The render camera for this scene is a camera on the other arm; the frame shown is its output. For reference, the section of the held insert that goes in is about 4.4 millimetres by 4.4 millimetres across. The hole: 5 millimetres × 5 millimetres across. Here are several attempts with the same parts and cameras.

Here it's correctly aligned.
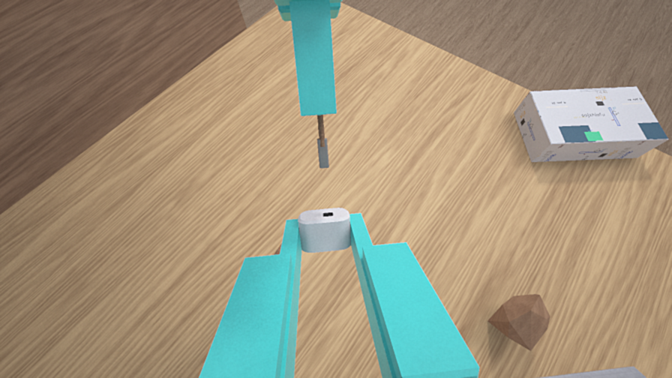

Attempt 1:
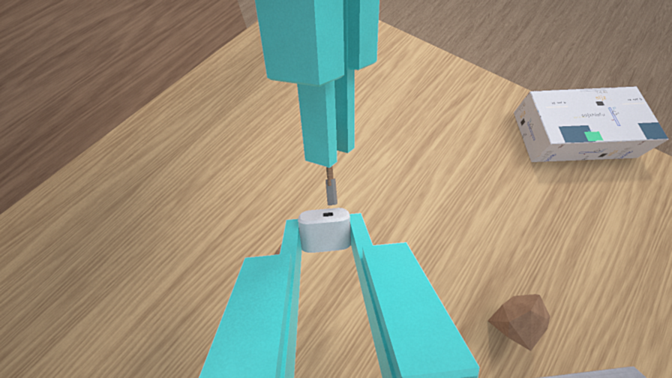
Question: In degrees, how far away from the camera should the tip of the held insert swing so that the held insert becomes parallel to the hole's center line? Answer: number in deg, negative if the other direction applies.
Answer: 13
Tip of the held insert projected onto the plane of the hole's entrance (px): (332, 208)

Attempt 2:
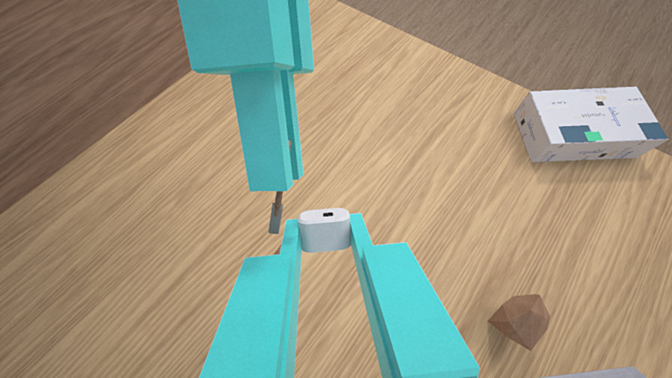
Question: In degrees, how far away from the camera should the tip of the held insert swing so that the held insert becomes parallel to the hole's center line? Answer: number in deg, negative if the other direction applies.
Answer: -13
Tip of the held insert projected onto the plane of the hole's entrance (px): (274, 232)

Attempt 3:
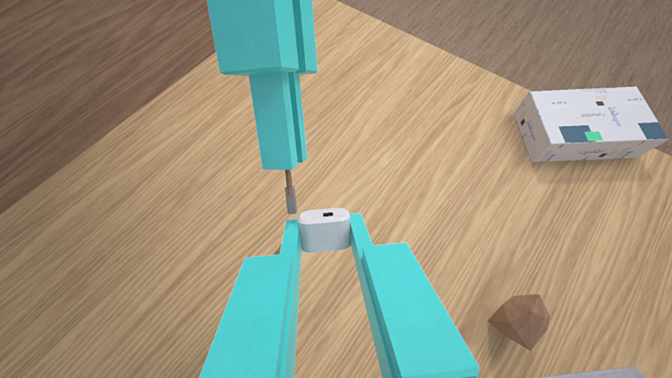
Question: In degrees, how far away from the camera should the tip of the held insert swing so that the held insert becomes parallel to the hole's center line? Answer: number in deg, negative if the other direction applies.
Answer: 4
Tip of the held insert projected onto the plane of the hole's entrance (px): (292, 214)

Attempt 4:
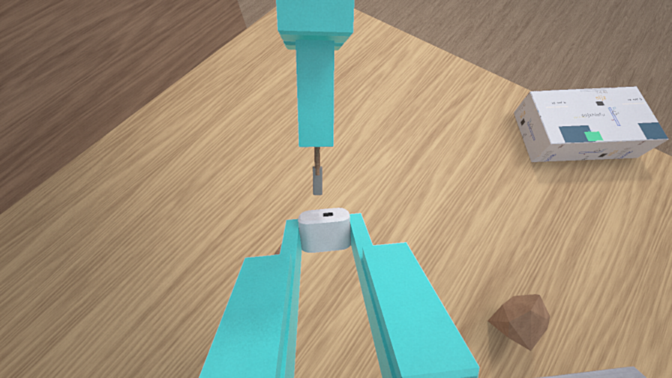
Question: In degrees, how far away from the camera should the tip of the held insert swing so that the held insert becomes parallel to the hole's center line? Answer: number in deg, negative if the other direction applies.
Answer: -1
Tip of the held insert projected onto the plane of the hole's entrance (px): (319, 215)

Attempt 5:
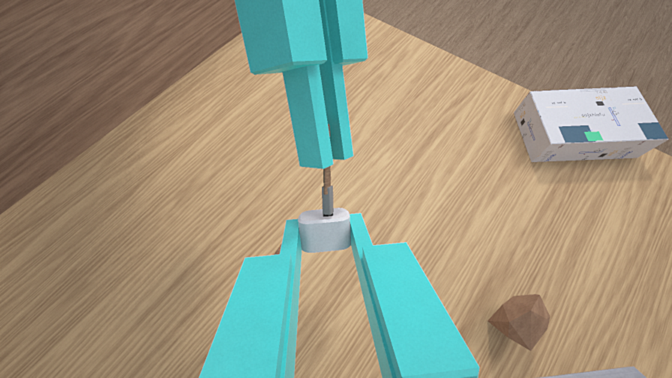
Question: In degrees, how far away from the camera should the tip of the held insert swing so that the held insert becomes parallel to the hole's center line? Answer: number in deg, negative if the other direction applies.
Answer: 4
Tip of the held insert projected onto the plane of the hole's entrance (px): (328, 217)

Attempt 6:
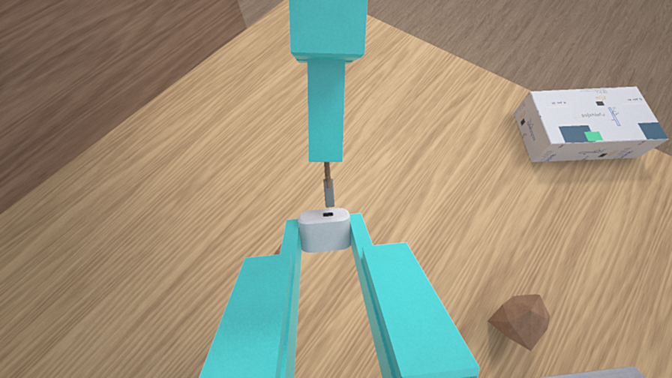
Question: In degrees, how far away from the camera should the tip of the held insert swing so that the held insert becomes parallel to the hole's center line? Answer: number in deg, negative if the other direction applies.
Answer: 0
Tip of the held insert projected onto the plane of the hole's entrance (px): (330, 214)

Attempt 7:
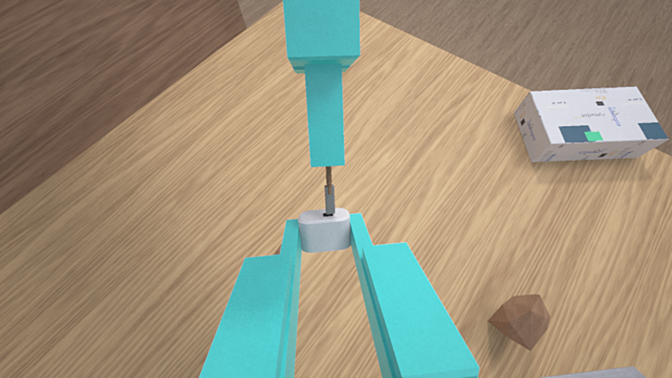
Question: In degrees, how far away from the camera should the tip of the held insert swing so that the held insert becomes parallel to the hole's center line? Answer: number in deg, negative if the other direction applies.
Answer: 3
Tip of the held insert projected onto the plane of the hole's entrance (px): (330, 216)
